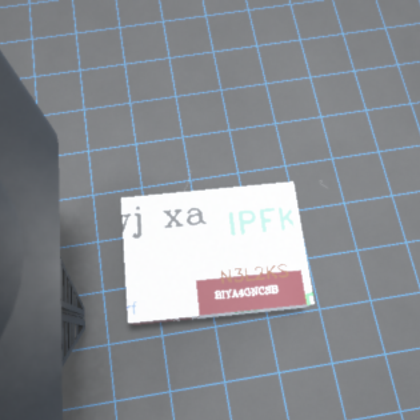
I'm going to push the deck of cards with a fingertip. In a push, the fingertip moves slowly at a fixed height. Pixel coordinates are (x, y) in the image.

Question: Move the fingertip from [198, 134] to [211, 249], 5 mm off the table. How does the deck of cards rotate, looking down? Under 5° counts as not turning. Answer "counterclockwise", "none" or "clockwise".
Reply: none
